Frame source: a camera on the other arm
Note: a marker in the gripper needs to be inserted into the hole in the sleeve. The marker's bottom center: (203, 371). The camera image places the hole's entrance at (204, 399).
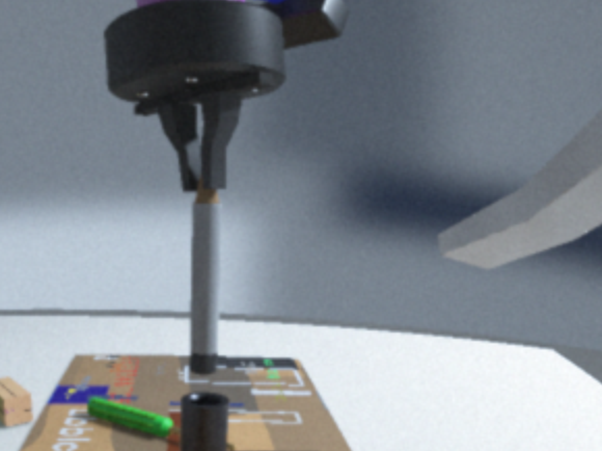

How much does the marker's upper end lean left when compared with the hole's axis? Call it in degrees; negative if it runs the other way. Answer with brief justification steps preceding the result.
Bottom at (203, 371)
50 mm back along its center line: (205, 275)
If it were straight, that would be at (205, 275)
The difference has a component of 0.0 px right
At about 2.04 px/mm, that's 0.0 / 2.04 = 0.0 mm
Its upper end leans asin(0.0 / 50) = 0° that way
So: 0
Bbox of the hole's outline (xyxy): [189, 394, 220, 404]
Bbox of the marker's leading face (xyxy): [191, 368, 214, 374]
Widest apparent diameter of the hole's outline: 30 px
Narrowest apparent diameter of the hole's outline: 10 px
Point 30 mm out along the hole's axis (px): (206, 344)
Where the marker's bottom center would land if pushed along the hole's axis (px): (202, 400)
